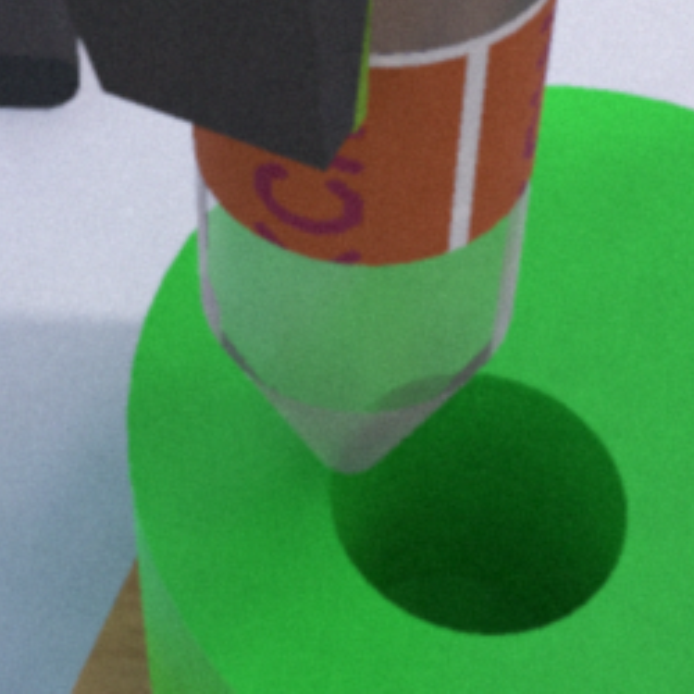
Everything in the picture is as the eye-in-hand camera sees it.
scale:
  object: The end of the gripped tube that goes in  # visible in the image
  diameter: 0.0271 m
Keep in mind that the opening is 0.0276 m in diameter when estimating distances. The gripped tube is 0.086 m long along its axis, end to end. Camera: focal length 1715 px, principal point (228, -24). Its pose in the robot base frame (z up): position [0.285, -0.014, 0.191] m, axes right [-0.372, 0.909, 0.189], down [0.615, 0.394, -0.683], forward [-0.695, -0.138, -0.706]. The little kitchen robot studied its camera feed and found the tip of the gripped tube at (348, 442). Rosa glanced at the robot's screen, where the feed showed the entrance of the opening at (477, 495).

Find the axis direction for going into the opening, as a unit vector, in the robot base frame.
[0.00, 0.22, -0.97]
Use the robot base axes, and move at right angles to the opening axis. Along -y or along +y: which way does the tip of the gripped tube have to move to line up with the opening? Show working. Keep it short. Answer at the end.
Move right ≈ 12.4 mm, along [-0.22, 0.95, 0.22]
Move farther from the camera ≈ -3.9 mm, along [-0.98, -0.22, -0.05]
y: 12.4 × 0.95 + -3.9 × -0.22 = 12.6 mm
Answer: +y
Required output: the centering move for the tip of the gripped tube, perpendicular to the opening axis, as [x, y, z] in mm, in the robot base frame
[1.1, 12.6, 2.9]
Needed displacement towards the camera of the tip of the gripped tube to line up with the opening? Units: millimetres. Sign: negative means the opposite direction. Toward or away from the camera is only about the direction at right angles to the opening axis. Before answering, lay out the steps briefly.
Tip at (348, 442), opening at (477, 495)
Gap along the axis ≈ 0.2 mm
Pushed straight in, it lands at (348, 443)
Its miss has a component of 35.9 px farther from the camera
Scale that way ≈ 9.2 px/mm
Offset = 35.9 / 9.2 = 3.9 mm
Answer: 3.9
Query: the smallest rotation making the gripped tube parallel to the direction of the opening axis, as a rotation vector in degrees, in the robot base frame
[0, 0, 0]
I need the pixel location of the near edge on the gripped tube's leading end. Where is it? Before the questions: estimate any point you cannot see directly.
(345, 472)
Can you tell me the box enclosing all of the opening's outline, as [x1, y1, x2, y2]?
[329, 372, 627, 635]
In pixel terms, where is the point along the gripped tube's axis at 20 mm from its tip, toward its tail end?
(354, 311)
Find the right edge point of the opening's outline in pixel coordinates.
(627, 514)
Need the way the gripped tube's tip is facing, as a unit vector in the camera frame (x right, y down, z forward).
[0.02, 0.75, 0.66]
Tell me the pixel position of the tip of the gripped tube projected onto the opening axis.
(477, 494)
